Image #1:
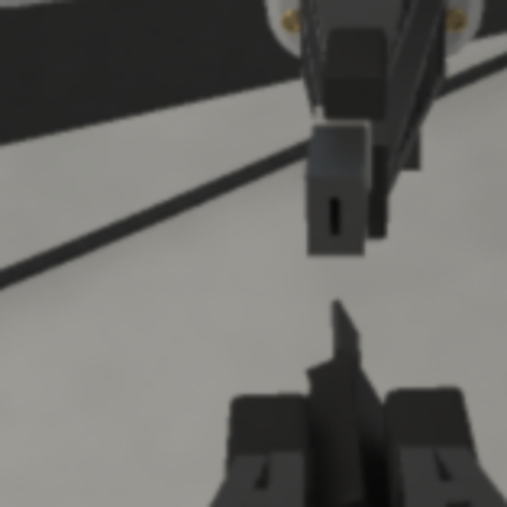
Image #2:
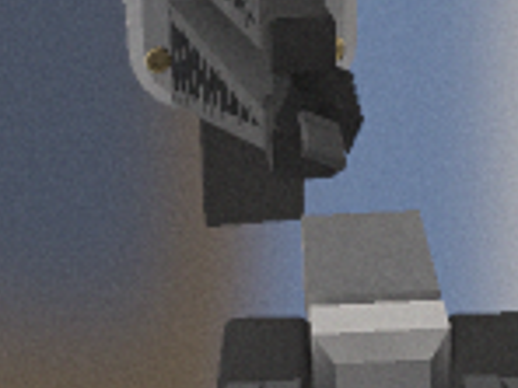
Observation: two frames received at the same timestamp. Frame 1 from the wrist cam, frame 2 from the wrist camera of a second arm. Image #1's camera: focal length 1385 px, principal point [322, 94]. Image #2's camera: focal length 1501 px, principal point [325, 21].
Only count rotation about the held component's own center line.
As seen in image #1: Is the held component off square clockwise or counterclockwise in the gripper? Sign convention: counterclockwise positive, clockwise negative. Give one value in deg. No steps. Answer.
25

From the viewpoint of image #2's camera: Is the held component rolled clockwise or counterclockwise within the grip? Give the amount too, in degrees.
clockwise, 25°

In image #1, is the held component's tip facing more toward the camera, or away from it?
away
